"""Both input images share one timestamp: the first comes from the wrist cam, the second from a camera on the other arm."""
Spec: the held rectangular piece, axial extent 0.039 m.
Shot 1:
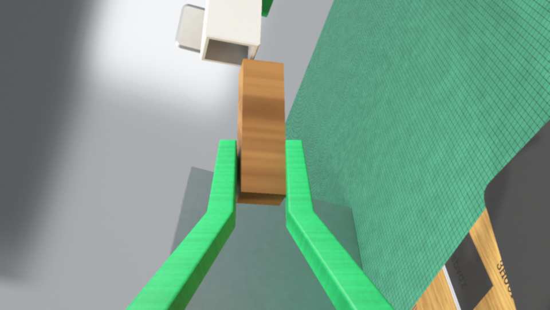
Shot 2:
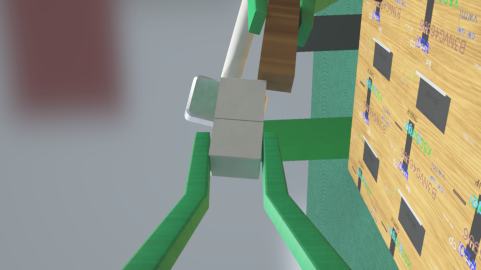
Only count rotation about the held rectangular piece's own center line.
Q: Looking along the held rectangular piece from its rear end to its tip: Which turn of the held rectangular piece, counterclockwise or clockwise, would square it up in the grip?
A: counterclockwise

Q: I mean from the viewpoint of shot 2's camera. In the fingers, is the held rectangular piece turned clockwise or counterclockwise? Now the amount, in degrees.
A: counterclockwise, 11°

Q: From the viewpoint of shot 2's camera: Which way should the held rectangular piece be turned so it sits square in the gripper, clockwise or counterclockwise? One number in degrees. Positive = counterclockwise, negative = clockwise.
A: -11
